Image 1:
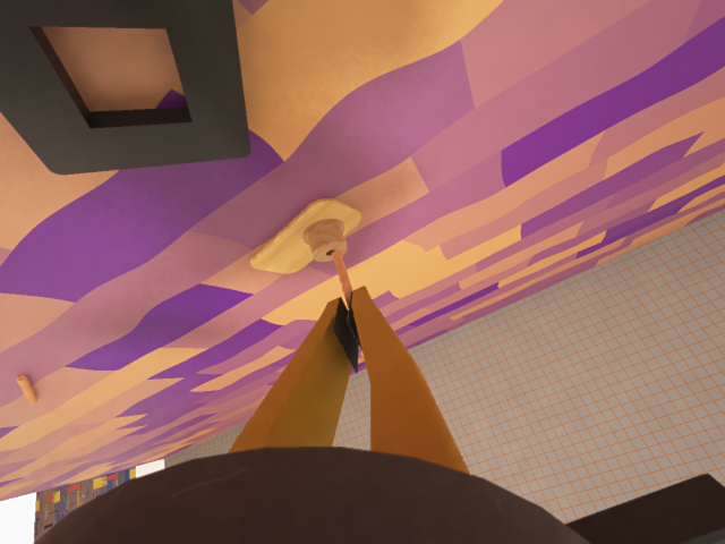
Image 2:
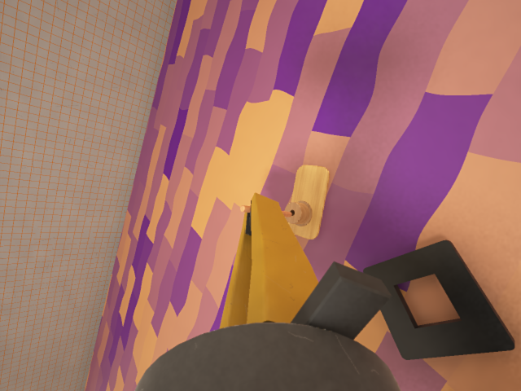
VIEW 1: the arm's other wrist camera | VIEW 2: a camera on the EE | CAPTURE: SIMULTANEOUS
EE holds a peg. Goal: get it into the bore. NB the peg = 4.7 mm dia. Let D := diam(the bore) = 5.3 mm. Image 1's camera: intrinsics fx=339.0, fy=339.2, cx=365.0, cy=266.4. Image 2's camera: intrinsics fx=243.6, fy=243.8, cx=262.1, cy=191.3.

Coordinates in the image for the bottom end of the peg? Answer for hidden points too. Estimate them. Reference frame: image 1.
(336, 251)
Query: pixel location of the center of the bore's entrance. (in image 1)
(330, 252)
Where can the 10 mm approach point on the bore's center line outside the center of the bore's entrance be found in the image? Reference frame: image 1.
(336, 269)
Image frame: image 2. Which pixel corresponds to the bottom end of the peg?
(290, 214)
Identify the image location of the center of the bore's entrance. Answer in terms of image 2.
(292, 212)
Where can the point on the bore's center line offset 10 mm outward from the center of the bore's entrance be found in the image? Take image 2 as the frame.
(284, 212)
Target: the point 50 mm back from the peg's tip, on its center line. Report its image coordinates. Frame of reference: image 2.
(247, 209)
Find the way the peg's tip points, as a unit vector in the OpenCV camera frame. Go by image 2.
[0.70, 0.15, 0.70]
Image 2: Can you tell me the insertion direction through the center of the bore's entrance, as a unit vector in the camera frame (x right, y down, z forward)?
[0.72, 0.11, 0.69]
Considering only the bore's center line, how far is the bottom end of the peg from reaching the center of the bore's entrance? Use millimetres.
0.2 mm
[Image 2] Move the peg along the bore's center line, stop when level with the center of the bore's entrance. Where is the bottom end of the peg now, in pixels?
(290, 214)
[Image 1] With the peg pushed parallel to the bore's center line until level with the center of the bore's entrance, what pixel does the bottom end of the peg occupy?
(336, 251)
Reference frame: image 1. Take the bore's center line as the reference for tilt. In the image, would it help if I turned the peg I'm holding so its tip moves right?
No
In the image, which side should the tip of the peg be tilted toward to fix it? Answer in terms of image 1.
Left
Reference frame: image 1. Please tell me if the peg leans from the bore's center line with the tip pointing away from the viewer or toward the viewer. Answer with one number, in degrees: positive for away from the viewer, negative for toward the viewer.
-1
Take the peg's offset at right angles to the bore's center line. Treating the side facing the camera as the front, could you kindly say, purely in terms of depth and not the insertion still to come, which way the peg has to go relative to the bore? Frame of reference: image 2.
Toward the front
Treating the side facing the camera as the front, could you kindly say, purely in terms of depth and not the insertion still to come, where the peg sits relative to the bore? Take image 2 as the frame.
Behind it
